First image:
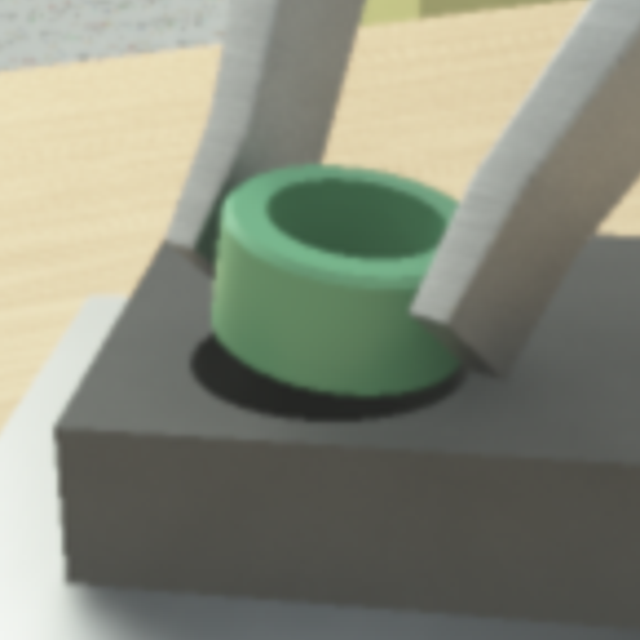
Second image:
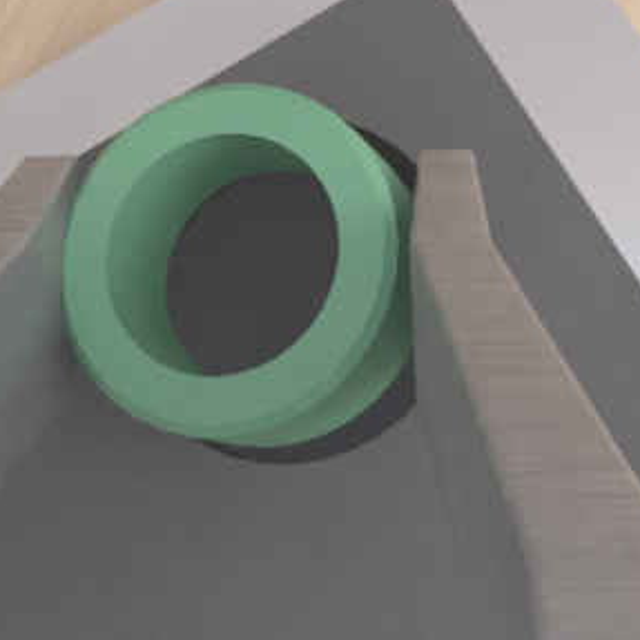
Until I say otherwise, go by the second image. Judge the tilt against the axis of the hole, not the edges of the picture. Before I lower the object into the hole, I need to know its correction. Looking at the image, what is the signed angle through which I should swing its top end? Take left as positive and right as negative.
-9°

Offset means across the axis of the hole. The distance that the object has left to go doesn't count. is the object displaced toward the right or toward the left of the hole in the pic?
toward the left

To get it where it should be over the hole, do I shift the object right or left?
right

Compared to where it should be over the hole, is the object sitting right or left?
left
